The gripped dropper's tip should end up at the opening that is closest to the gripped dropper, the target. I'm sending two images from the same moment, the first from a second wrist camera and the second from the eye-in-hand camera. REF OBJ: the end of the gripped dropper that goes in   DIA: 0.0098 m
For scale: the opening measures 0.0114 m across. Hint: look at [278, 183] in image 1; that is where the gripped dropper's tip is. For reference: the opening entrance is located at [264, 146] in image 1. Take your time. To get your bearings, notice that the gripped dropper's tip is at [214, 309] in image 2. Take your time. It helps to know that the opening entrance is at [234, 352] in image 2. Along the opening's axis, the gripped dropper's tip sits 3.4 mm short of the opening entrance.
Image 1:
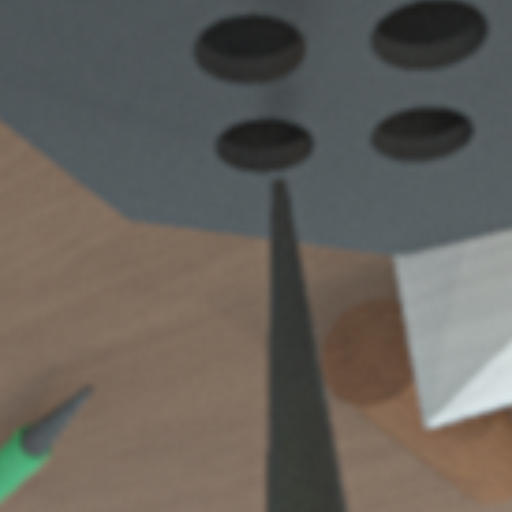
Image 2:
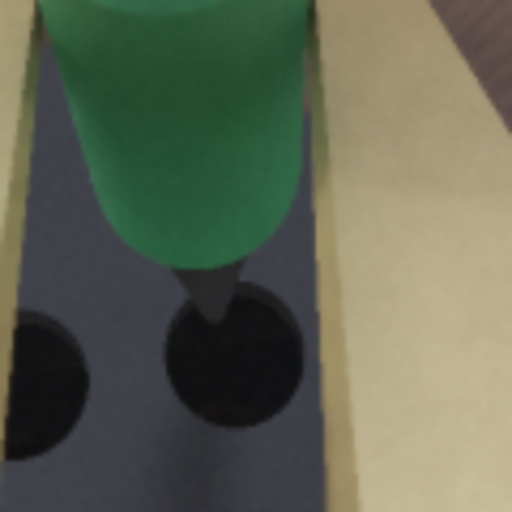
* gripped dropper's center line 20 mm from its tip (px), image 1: [291, 329]
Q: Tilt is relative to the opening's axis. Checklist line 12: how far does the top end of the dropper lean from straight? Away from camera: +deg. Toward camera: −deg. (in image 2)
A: -11°
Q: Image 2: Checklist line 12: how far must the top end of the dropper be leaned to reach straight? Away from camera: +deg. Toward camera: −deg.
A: 11°
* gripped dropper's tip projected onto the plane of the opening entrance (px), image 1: [278, 156]
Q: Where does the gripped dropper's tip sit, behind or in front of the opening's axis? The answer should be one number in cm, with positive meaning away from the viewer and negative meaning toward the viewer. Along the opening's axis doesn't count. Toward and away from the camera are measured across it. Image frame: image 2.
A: 0.2
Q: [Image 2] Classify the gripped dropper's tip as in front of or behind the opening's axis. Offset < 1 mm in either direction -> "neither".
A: behind
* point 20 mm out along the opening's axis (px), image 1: [265, 309]
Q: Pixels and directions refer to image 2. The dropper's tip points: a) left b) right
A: b
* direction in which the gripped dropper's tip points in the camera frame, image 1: [-0.03, -0.90, 0.43]
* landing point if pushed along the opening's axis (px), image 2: [212, 325]
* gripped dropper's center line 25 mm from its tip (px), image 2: [206, 248]
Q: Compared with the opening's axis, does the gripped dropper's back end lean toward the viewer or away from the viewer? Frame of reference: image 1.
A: toward
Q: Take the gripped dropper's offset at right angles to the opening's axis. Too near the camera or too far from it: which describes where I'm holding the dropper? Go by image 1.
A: Too far from it.
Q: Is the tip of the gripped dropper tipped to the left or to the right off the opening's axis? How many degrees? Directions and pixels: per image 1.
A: 3° left
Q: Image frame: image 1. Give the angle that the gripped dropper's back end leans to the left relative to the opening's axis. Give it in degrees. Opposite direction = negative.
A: -3
